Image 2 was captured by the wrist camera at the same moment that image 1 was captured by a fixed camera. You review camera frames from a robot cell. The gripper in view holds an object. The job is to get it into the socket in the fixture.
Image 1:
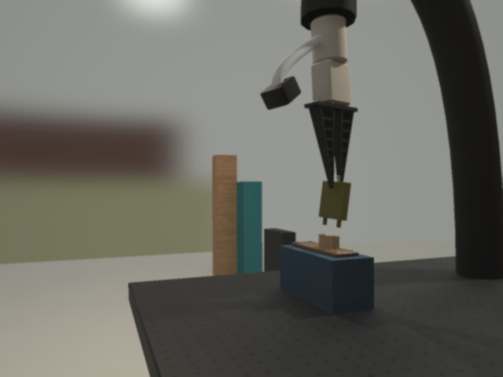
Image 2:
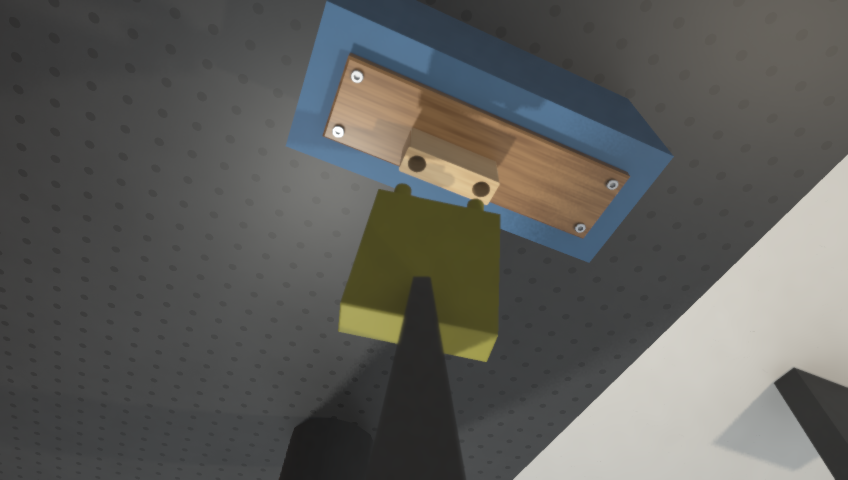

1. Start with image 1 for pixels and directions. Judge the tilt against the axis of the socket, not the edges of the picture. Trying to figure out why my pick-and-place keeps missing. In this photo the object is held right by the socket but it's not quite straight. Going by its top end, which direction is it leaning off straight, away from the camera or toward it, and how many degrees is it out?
Away from the camera, 2°
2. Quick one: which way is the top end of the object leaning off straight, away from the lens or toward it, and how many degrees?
Away from the lens, 2°
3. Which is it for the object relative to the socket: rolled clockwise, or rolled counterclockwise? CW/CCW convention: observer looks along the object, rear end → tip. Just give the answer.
counterclockwise
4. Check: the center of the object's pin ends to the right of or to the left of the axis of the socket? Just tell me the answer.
right
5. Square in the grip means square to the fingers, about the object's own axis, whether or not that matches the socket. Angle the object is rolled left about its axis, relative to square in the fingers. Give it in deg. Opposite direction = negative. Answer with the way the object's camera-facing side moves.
9
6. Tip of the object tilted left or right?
Left
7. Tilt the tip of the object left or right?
Right
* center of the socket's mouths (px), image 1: [328, 234]
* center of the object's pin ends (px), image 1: [331, 226]
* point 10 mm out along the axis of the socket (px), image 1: [328, 227]
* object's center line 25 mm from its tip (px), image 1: [333, 208]
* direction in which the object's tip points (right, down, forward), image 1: [-0.12, 0.99, 0.00]
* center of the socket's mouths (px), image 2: [449, 176]
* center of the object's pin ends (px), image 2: [439, 196]
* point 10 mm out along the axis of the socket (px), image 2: [449, 190]
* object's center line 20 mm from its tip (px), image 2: [433, 232]
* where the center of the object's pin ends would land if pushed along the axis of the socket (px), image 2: [440, 180]
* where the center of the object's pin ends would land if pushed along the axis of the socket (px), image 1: [331, 235]
